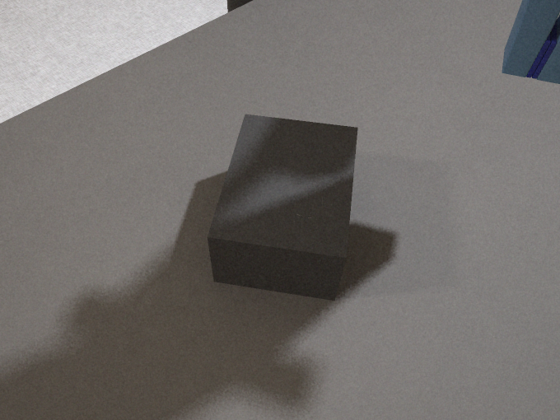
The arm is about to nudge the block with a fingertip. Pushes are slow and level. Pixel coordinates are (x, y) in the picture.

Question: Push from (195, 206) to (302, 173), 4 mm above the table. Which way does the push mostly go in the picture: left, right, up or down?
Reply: right

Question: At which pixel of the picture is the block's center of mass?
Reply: (287, 202)

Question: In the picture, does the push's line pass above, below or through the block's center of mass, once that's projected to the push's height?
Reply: Above it

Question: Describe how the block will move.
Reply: It slides, and turns clockwise by about 40° (seen from above).
